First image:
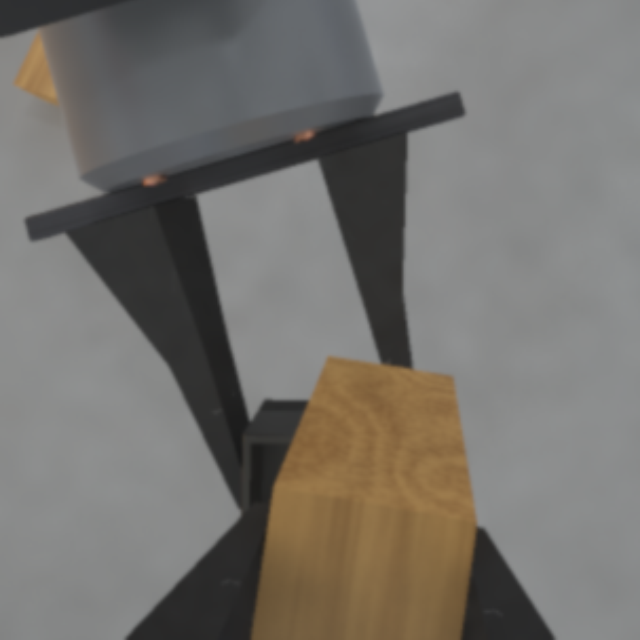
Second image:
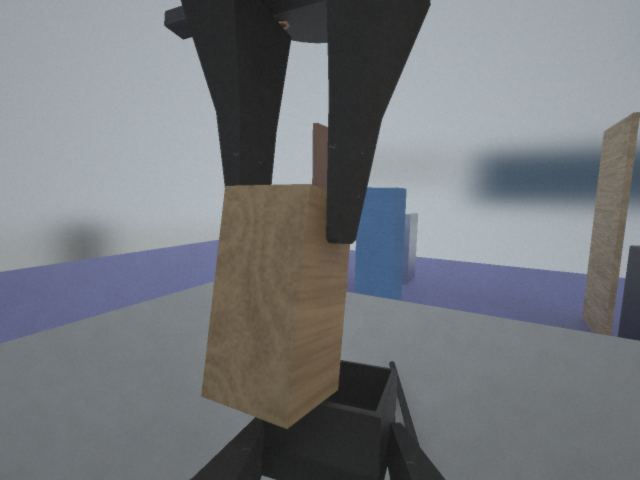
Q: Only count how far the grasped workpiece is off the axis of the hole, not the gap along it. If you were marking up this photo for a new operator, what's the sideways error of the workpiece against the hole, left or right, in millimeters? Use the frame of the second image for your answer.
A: Left, 18.4 mm

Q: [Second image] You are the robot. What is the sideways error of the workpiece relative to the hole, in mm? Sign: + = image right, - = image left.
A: -18.4 mm

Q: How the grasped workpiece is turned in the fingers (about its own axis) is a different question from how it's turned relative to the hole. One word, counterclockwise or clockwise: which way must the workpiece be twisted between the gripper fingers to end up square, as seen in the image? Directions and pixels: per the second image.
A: counterclockwise

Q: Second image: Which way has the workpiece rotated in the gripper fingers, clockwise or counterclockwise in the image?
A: Clockwise

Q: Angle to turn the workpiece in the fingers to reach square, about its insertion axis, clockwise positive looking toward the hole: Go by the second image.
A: -3.1°

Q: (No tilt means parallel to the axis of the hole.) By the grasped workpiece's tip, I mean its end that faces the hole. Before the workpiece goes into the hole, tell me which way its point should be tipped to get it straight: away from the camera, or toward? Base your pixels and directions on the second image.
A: Away

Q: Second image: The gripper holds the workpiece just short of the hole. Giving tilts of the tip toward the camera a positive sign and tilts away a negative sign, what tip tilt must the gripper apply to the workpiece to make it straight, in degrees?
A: -2.6°

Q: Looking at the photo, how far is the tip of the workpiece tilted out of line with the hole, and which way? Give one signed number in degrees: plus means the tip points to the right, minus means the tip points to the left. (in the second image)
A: -2.5°

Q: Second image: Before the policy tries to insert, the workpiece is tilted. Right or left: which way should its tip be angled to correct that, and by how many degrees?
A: Right, 2.5 degrees

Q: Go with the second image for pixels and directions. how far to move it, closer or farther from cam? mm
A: farther, 13.0 mm

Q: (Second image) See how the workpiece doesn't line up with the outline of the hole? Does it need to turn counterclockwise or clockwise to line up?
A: counterclockwise
